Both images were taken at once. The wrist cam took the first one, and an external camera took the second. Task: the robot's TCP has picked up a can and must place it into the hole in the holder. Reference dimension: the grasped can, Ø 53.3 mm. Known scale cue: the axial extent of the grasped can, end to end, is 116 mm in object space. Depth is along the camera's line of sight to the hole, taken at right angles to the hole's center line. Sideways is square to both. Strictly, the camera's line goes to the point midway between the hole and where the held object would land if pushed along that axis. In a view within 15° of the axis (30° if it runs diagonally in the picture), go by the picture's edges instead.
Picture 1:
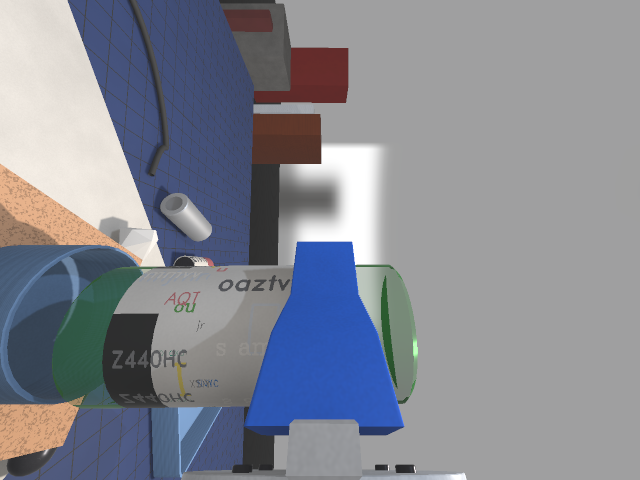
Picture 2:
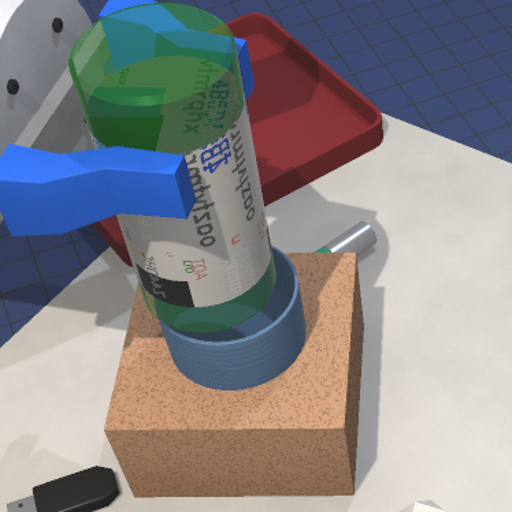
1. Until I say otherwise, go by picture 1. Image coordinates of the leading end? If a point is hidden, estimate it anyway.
[117, 330]

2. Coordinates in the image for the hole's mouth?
[96, 316]

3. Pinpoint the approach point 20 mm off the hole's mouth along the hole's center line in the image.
[145, 317]

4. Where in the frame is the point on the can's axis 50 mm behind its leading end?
[237, 329]

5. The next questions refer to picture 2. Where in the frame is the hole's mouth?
[226, 288]

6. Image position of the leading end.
[210, 284]

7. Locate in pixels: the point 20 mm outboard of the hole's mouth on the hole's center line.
[217, 255]

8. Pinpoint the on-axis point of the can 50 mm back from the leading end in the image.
[188, 195]

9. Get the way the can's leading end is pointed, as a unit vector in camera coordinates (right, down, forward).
[-0.01, 0.63, 0.78]

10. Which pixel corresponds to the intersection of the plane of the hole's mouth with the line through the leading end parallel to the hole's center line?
[213, 296]

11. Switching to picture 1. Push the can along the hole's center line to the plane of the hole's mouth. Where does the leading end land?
[99, 330]

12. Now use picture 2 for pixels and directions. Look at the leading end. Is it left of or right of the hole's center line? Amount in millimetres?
Left, 5.7 mm

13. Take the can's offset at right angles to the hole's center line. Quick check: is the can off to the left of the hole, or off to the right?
It's off to the left.

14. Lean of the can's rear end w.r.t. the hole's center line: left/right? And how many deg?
Right, 1 deg

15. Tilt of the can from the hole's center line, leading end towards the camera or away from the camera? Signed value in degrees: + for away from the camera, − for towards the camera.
0

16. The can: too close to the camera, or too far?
Too close

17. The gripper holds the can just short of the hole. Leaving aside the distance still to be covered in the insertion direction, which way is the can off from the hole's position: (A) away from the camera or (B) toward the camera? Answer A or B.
B

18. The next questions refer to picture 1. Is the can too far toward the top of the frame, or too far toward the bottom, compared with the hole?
Too far toward the bottom
